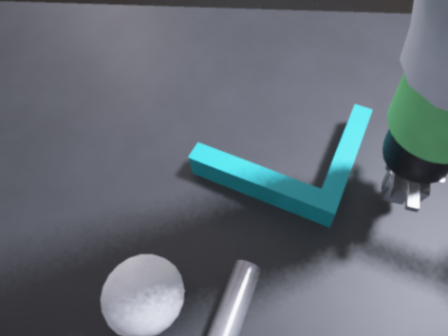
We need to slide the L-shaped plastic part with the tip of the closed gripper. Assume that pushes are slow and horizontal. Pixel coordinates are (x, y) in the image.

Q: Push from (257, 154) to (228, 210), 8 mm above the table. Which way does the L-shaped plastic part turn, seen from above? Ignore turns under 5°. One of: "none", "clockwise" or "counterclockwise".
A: counterclockwise
